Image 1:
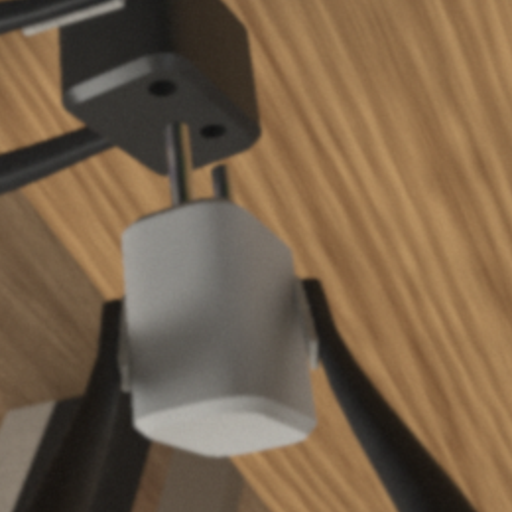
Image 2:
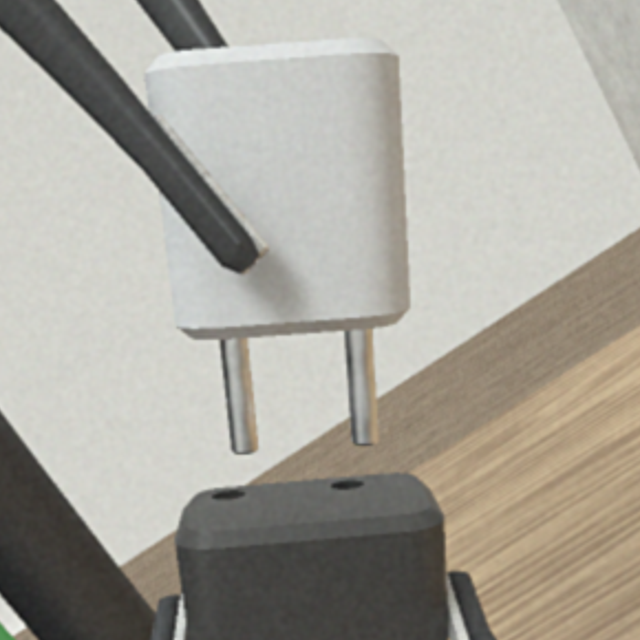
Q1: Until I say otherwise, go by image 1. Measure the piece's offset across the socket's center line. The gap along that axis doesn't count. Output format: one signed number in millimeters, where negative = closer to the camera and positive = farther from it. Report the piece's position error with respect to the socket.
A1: 3

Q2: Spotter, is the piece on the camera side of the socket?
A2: No

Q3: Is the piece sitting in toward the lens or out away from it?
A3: out

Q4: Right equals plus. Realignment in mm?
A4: -1 mm

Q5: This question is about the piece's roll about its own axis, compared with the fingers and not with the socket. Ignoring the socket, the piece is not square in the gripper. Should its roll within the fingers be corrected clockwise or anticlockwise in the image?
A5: Clockwise

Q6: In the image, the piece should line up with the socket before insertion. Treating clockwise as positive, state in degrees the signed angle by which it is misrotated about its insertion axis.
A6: +3°

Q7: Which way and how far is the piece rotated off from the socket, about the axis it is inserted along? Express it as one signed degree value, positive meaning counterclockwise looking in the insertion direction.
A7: -3°

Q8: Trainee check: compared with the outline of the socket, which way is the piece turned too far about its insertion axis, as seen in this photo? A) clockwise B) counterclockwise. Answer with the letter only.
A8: A
